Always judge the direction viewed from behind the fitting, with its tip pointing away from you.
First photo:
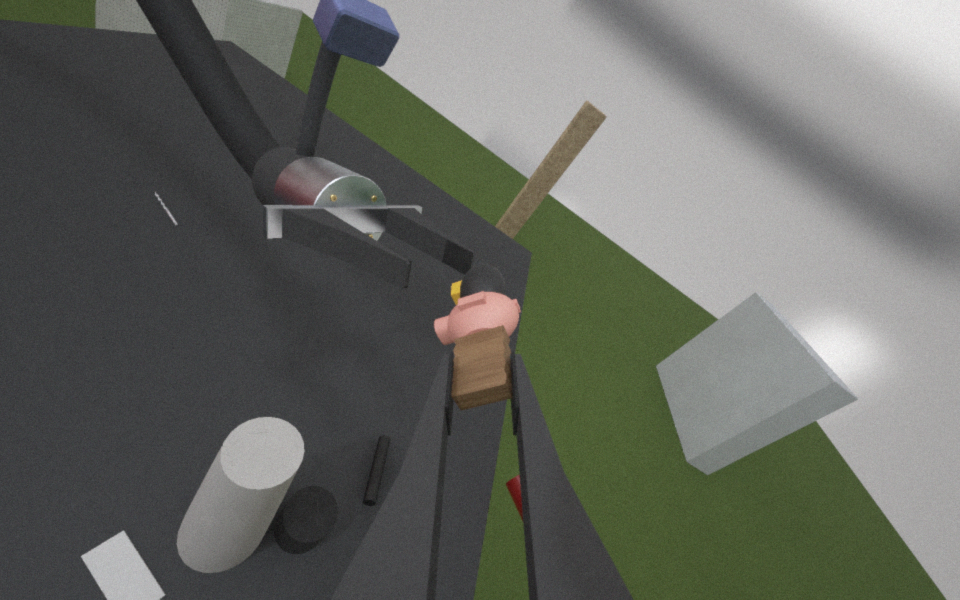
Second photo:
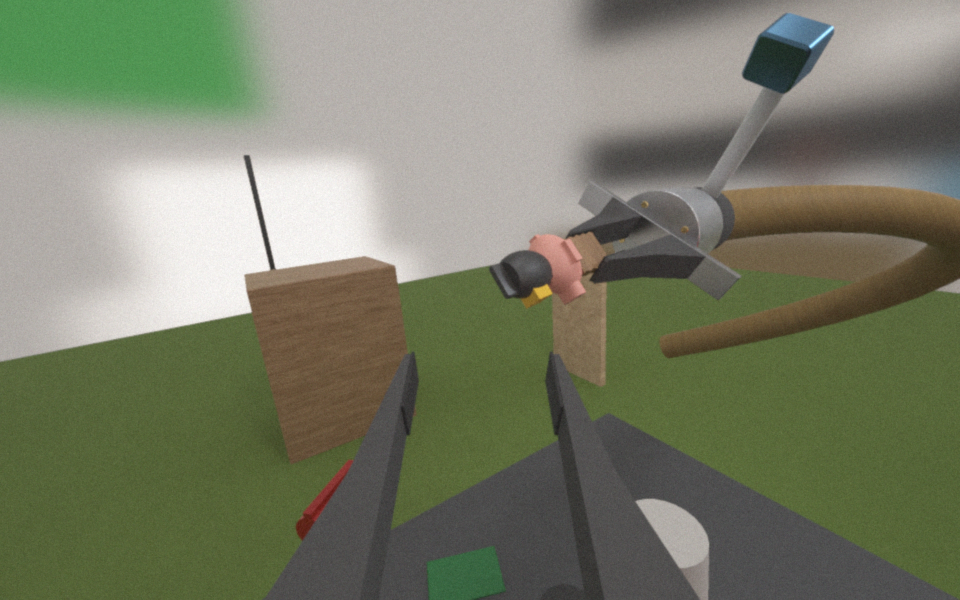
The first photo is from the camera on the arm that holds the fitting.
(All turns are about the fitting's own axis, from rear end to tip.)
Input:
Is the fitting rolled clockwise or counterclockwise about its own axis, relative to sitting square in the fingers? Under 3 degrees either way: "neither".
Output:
Counterclockwise
